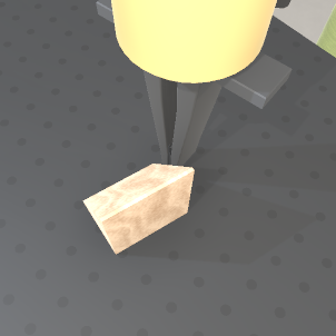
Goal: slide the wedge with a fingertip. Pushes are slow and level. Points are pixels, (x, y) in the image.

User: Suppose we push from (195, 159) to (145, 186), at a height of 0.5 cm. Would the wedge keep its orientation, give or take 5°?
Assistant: No
